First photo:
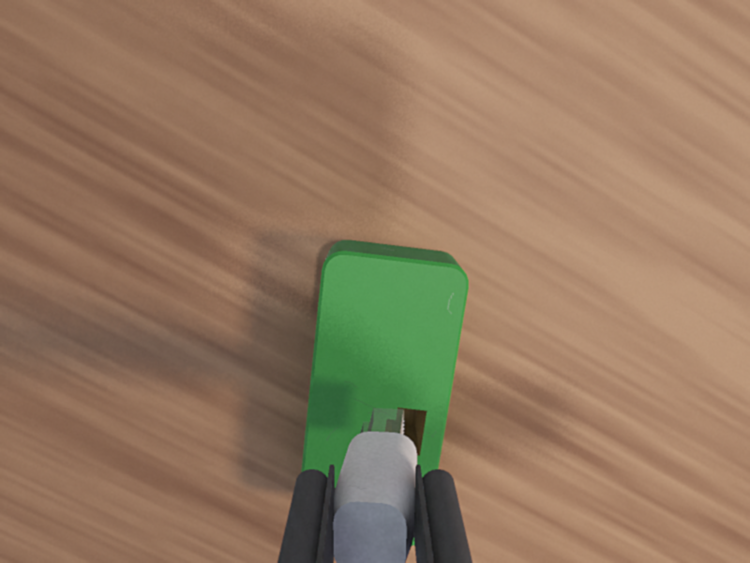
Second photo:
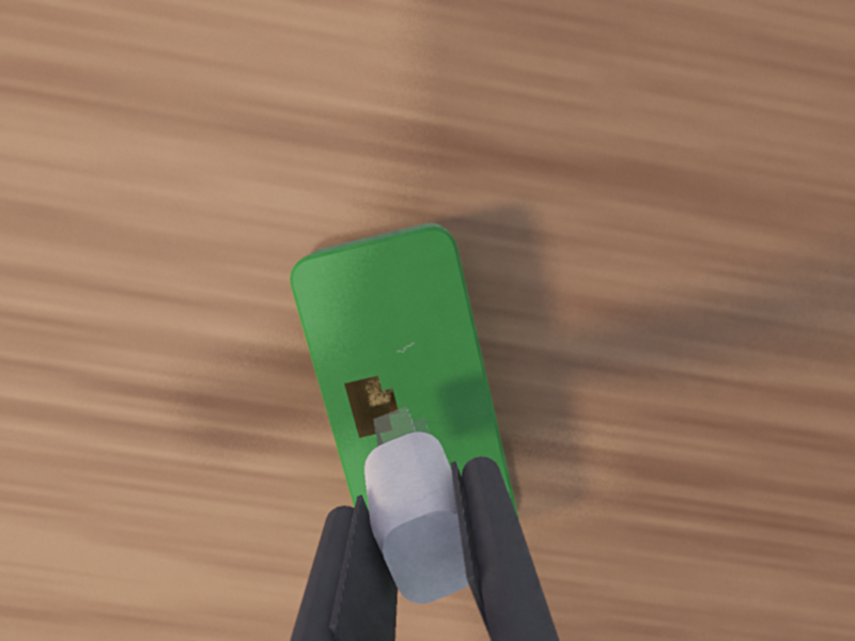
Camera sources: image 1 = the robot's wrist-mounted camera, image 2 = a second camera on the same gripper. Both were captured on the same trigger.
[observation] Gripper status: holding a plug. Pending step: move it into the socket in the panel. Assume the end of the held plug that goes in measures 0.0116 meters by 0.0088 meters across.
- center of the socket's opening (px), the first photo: (408, 431)
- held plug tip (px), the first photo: (388, 433)
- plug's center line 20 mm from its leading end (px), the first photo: (380, 480)
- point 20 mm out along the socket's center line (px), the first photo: (415, 480)
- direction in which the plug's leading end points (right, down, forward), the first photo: [0.10, -0.16, 0.98]
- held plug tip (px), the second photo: (400, 438)
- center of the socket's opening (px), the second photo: (368, 407)
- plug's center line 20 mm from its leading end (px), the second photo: (414, 491)
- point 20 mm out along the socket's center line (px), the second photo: (360, 446)
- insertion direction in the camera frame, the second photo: [-0.03, -0.20, 0.98]
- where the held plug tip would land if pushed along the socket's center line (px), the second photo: (401, 420)
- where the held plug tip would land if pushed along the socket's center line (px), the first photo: (387, 412)
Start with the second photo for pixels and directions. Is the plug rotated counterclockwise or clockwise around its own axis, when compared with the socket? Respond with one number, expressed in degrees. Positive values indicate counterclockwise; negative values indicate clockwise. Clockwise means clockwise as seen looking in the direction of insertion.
7
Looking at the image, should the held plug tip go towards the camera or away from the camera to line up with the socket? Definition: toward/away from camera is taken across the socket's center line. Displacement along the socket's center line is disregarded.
towards
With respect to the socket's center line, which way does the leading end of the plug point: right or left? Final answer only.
left
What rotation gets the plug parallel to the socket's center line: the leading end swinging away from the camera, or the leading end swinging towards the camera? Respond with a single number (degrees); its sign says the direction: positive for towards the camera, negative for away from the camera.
-1
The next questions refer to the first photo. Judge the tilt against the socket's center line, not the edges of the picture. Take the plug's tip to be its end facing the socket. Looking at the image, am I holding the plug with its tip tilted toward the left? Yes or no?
No
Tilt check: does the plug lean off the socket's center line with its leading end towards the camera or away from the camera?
away
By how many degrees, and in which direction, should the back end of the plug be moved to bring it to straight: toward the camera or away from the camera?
5°, away from the camera
